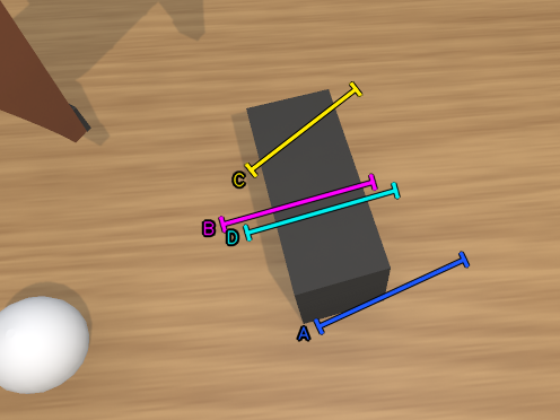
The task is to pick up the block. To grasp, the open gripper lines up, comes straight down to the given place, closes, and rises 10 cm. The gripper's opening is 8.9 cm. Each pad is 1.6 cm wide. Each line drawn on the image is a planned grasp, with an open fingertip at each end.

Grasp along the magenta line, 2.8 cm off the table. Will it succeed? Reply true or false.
true
